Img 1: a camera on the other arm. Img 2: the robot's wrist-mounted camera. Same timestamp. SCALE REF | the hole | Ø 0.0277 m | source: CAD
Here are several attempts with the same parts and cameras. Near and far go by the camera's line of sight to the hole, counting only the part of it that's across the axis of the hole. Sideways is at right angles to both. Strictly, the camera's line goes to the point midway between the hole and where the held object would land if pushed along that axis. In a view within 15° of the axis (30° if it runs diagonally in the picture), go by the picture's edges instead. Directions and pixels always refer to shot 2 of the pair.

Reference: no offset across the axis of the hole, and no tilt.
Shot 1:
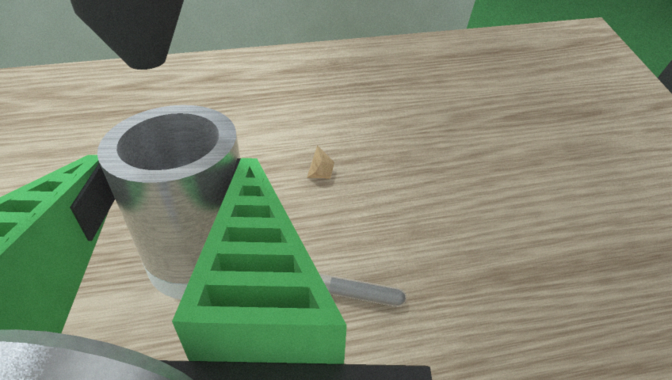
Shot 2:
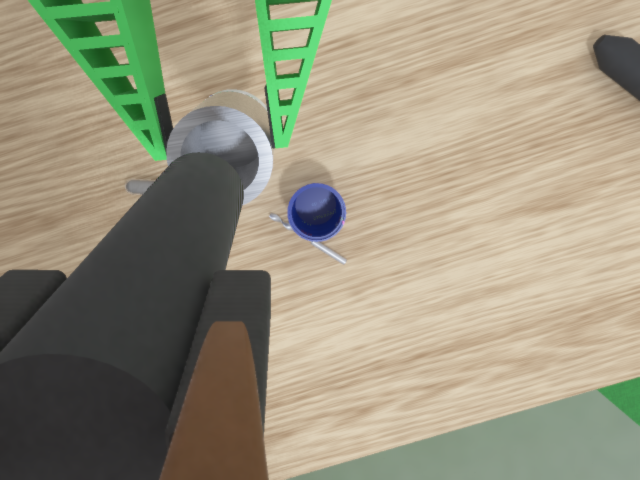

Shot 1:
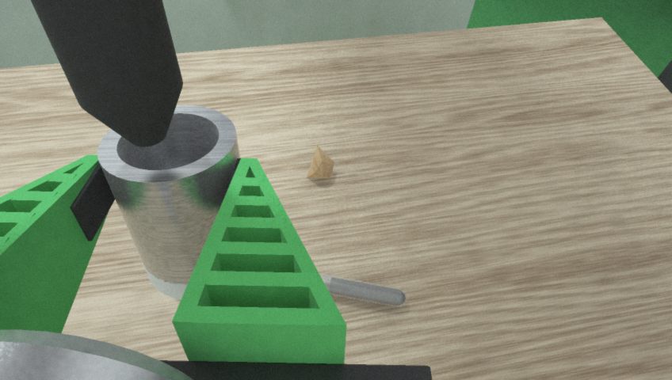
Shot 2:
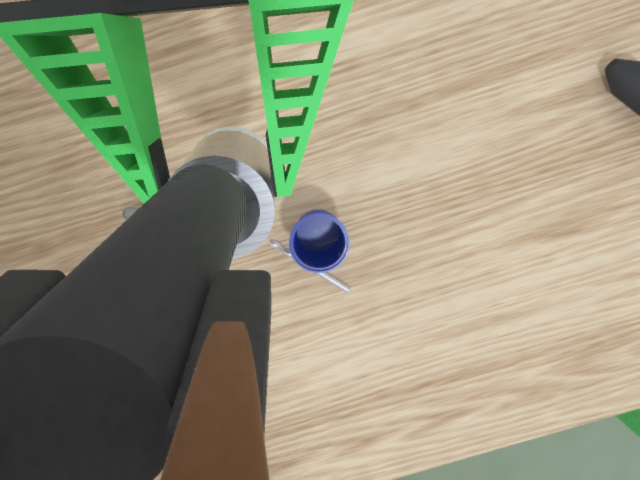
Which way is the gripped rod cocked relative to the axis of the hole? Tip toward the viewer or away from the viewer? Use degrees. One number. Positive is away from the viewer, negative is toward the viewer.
3
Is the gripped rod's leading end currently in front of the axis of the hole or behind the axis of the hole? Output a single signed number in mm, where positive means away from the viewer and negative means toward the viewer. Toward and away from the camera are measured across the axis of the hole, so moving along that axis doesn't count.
-8.1
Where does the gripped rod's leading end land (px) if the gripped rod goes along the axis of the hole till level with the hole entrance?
[216, 185]

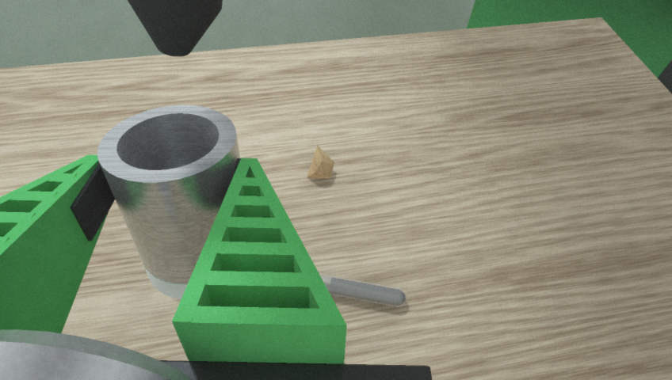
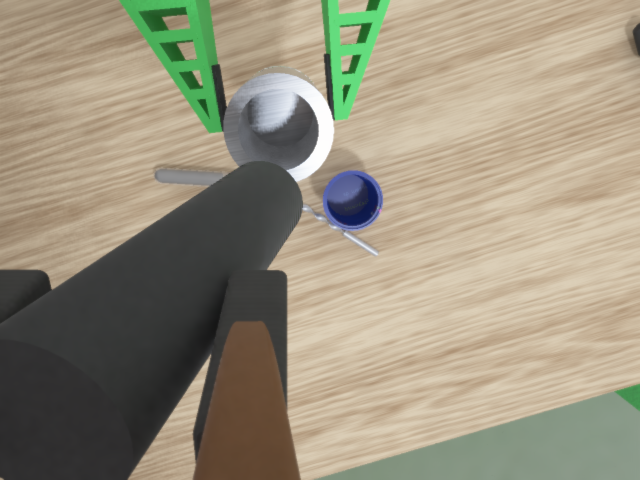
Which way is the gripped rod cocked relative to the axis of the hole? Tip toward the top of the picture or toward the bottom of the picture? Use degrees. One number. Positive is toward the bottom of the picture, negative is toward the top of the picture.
1
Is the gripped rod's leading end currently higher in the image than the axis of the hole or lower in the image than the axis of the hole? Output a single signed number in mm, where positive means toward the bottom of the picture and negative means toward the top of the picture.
13.9
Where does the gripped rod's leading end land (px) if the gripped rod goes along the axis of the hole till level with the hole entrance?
[277, 171]

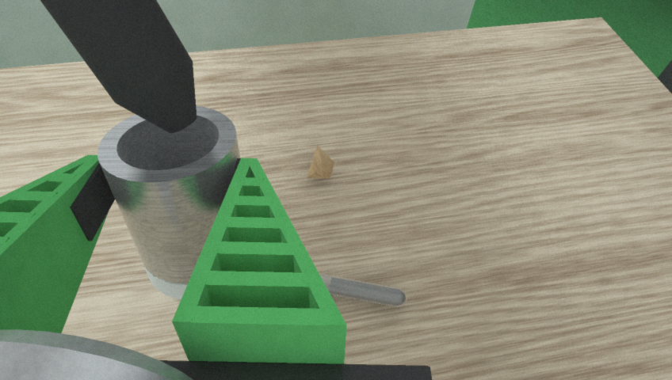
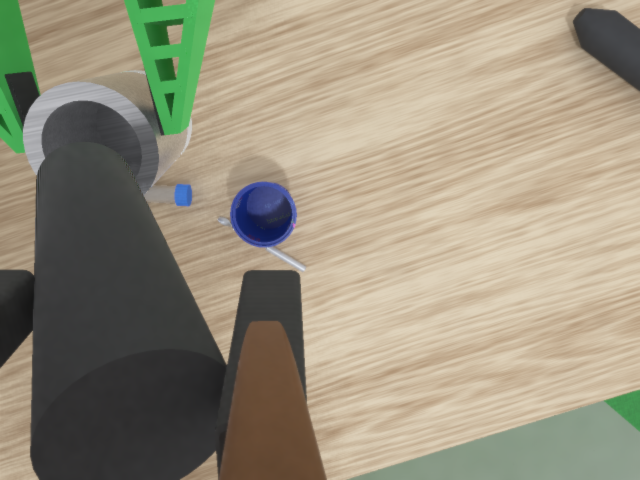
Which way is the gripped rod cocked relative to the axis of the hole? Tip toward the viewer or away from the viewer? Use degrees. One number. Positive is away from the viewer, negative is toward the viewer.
19
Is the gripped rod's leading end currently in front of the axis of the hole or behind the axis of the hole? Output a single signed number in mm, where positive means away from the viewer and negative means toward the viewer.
4.6
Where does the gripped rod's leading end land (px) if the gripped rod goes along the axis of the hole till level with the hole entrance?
[86, 167]
